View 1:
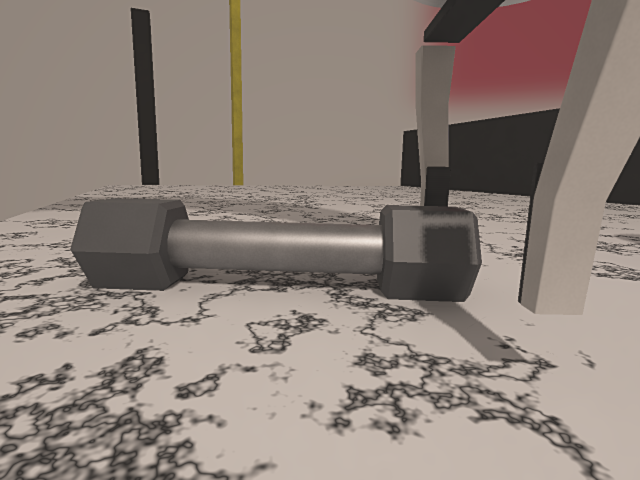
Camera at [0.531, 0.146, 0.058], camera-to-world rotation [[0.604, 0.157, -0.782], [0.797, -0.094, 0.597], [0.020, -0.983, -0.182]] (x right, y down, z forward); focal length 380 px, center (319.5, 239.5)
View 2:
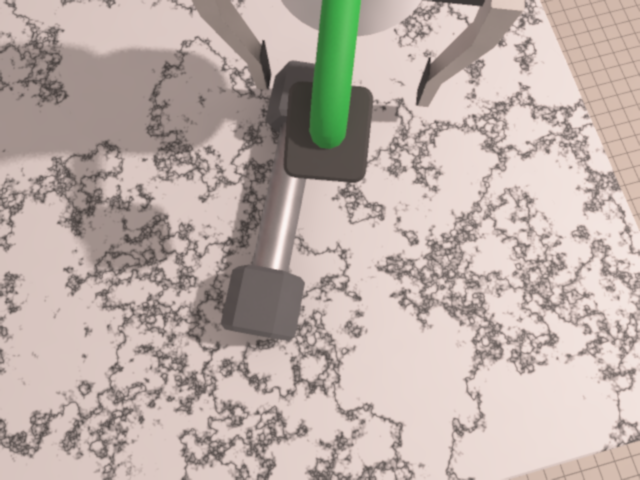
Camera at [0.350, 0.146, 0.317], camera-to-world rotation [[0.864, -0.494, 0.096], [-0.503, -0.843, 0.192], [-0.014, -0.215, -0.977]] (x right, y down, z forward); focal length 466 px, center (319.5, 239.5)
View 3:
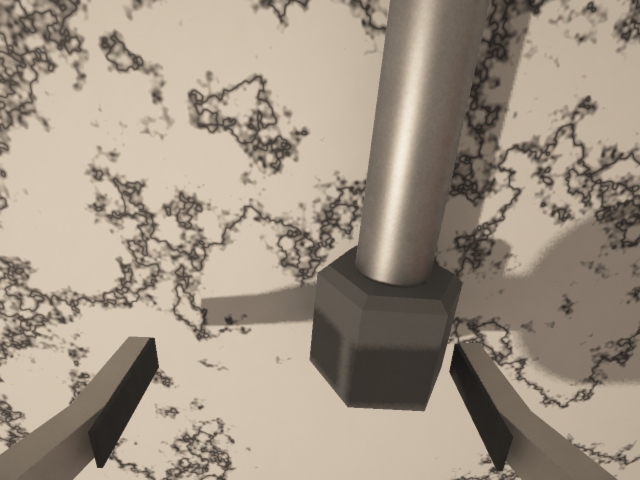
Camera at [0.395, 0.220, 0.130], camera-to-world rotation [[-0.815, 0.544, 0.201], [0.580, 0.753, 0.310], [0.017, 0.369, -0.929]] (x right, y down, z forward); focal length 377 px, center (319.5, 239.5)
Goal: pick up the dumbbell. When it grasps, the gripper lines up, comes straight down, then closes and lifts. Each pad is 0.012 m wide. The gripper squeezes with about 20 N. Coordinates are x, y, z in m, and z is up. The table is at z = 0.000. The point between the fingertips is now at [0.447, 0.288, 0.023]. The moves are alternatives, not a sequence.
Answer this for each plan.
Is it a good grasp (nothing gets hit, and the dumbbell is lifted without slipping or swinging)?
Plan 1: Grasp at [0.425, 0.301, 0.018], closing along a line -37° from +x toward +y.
No
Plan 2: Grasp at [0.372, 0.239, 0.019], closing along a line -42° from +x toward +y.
Yes
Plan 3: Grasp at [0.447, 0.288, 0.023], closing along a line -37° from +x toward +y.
No
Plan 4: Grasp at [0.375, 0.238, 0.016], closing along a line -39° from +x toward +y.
Yes
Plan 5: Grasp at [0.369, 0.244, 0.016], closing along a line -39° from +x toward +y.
Yes
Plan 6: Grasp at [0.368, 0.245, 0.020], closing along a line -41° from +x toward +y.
Yes
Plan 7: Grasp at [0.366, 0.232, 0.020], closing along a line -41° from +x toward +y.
Yes
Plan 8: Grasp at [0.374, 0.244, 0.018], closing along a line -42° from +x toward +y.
Yes
